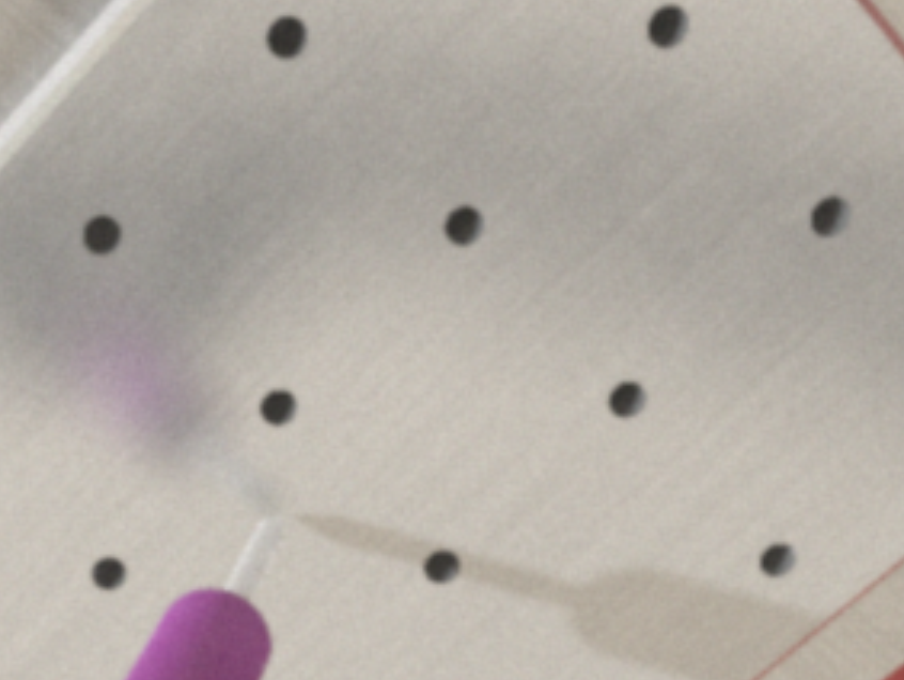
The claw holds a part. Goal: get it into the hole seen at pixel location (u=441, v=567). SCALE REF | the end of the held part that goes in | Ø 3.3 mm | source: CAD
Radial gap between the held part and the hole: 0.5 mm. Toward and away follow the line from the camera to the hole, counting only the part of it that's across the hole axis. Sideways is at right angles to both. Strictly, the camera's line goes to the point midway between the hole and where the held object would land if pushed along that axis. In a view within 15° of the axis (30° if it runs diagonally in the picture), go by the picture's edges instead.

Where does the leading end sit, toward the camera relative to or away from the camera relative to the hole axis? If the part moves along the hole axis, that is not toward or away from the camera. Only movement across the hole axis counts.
Toward

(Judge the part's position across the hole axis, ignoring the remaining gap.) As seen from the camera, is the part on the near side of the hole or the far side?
near

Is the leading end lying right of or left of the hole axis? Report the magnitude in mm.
15.9 mm left

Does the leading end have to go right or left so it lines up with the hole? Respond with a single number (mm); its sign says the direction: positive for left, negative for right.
-15.9

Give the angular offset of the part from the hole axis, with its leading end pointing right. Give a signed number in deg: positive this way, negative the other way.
14
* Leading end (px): [278, 517]
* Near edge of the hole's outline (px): [436, 551]
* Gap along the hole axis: 1.5 mm
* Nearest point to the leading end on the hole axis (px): [444, 571]
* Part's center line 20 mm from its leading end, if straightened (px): [294, 577]
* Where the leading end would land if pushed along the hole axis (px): [277, 512]
